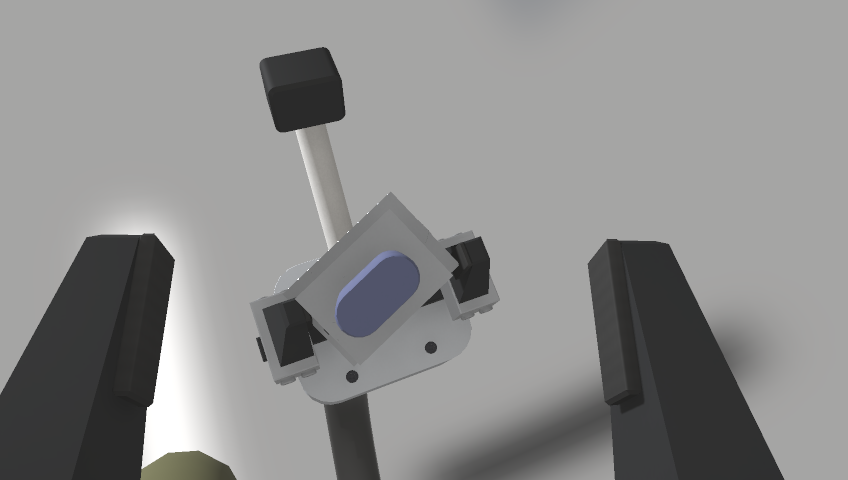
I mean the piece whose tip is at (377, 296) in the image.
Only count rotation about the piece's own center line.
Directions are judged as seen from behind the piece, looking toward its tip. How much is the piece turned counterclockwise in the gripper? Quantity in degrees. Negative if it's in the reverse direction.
-26
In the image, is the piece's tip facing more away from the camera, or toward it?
Toward
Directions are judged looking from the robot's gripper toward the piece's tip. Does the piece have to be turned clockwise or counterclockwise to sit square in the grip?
Counterclockwise
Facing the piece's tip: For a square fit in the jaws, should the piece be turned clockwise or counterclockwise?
Clockwise
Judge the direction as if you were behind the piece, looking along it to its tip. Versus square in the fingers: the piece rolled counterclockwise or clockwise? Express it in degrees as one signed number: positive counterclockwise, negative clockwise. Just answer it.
-26
